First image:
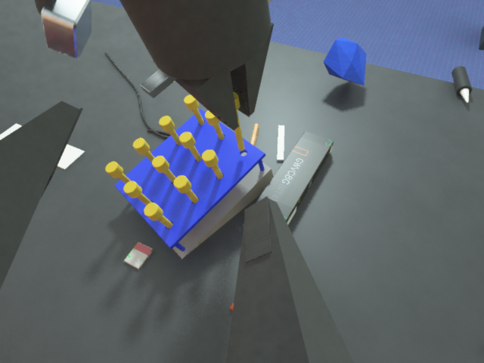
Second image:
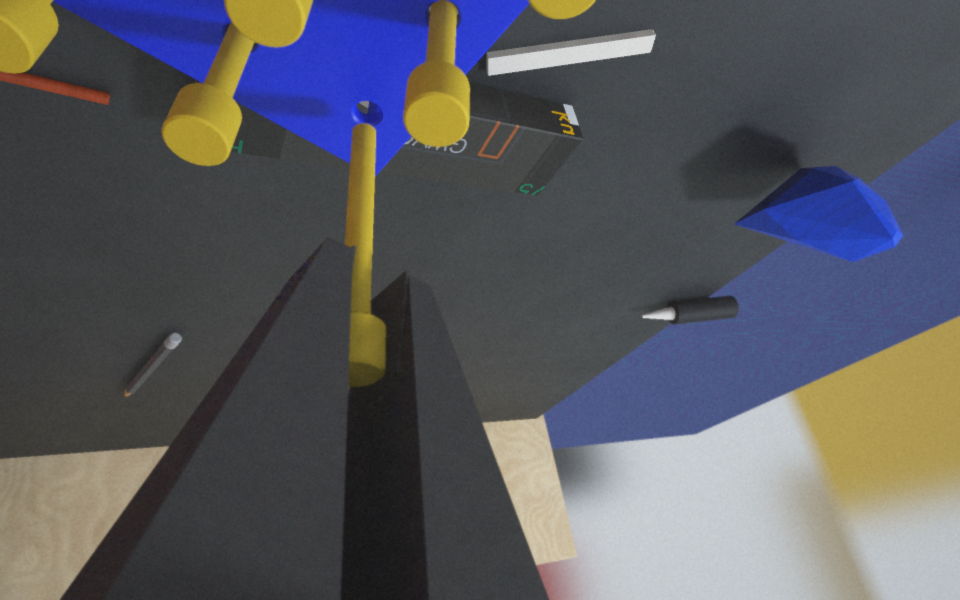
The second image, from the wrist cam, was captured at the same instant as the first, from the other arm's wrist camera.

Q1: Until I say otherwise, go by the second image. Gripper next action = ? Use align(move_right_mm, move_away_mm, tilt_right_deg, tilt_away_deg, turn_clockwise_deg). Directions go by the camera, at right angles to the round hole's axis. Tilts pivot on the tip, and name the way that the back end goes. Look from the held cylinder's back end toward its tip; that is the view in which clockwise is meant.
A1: align(-0.1, 0.1, -5, -3, 0)
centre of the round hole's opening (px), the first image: (243, 152)
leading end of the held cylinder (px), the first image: (241, 148)
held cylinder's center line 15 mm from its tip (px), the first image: (239, 139)
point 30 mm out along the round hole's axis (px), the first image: (237, 135)
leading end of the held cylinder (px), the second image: (364, 132)
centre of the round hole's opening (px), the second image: (367, 113)
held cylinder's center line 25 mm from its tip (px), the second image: (360, 204)
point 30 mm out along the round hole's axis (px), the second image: (353, 191)
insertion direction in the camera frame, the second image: [0.00, -0.81, 0.58]
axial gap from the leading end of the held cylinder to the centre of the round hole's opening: 8 mm
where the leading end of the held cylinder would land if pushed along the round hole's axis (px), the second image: (367, 113)
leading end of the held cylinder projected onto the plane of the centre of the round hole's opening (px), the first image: (243, 152)
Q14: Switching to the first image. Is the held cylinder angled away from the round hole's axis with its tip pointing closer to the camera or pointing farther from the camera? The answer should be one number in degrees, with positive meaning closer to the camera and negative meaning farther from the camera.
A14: 2
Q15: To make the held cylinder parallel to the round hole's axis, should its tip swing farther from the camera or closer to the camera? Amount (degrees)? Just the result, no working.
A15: 2° farther
